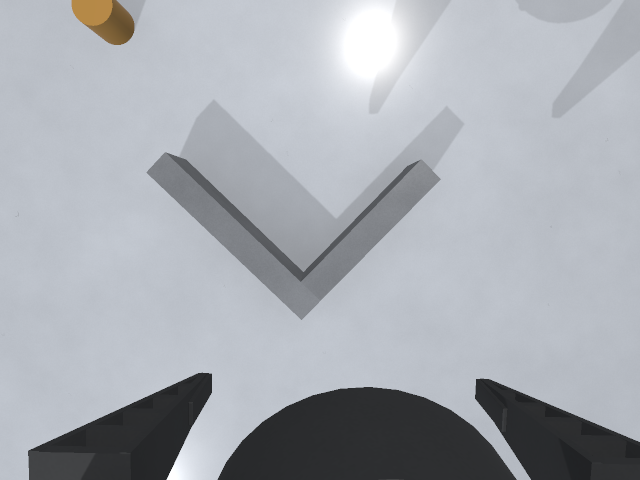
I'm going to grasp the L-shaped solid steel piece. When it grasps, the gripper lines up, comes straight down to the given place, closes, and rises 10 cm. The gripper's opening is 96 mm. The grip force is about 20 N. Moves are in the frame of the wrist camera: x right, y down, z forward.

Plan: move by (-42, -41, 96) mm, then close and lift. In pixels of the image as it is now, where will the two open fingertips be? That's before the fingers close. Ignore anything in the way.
(186, 258) and (344, 261)

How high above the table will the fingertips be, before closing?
19 mm

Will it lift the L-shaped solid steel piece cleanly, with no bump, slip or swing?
No.
